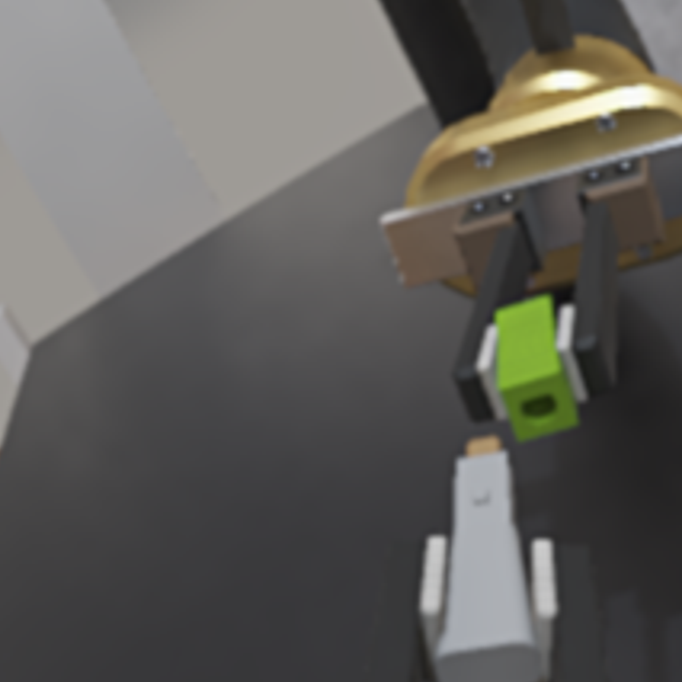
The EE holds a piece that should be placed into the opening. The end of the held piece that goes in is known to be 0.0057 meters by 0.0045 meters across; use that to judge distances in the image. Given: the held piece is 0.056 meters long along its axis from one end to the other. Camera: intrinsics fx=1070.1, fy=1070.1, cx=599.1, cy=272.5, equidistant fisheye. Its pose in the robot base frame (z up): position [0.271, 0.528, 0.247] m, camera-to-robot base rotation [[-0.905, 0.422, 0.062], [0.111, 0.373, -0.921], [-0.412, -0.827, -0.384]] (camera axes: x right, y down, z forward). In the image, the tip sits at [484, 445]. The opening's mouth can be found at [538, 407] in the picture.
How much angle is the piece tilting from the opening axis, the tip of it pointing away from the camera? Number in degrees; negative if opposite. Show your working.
Tip at [484, 445]
50 mm back along its center line: [487, 638]
If it were straight, that would be at [487, 638]
The difference has a component of 0.0 px further from the camera
At about 5.96 px/mm, that's 0.0 / 5.96 = 0.0 mm
Its back end leans asin(0.0 / 50) = 0° that way
Final answer: 0
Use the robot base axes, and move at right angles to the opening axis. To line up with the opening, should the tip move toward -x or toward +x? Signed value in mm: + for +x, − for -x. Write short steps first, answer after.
Move to the right ≈ 9.5 mm, along [-0.91, 0.01, -0.40]
Move further from the camera ≈ -2.8 mm, along [0.40, 0.02, -0.91]
x: 9.5 × -0.91 + -2.8 × 0.4 = -9.8 mm
Final answer: -9.8
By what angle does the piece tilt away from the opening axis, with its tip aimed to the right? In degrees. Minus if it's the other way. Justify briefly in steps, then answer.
Tip at [484, 445]
50 mm back along its center line: [487, 638]
If it were straight, that would be at [487, 638]
The difference has a component of 0.3 px to the right
At about 7.9 px/mm, that's 0.3 / 7.9 = 0.0 mm
Its back end leans asin(0.0 / 50) = 0° that way
Final answer: 0
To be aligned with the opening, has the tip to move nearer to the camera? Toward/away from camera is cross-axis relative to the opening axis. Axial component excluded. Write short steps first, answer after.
Tip at [484, 445], opening at [538, 407]
Gap along the axis ≈ 7.4 mm
Pushed straight in, it lands at [484, 424]
Its miss has a component of 14.2 px further from the camera
Scale that way ≈ 5.11 px/mm
Offset = 14.2 / 5.11 = 2.8 mm
Final answer: Yes
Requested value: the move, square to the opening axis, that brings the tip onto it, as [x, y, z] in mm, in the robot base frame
[-9.8, 0.0, -1.3]
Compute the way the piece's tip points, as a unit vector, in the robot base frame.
[0.00, -1.00, -0.03]
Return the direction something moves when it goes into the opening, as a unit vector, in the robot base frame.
[0.00, -1.00, -0.03]
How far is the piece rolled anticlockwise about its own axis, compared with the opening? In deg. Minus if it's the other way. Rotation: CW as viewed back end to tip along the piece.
-8
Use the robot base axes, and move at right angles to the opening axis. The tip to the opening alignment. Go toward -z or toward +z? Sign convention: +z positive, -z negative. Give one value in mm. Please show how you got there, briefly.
Move to the right ≈ 9.5 mm, along [-0.91, 0.01, -0.40]
Move further from the camera ≈ -2.8 mm, along [0.40, 0.02, -0.91]
z: 9.5 × -0.4 + -2.8 × -0.91 = -1.3 mm
Final answer: -1.3
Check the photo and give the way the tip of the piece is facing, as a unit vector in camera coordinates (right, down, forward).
[-0.10, -0.35, 0.93]
